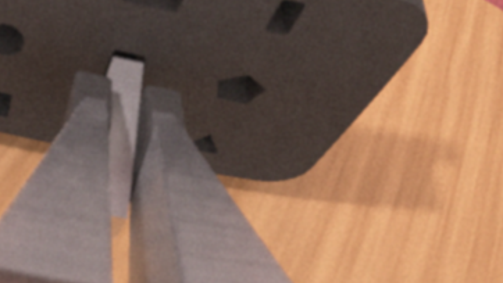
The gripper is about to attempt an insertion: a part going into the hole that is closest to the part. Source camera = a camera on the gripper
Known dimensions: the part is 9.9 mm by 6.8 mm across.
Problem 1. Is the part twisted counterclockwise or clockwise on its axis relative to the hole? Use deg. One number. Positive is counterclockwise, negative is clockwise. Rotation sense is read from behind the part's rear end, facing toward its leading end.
1
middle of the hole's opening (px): (124, 66)
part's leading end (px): (123, 73)
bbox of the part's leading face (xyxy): [104, 57, 143, 88]
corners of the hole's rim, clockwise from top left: (114, 50), (145, 57), (134, 81), (104, 75)
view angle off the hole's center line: 54°
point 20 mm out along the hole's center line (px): (116, 142)
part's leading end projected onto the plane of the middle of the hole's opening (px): (124, 66)
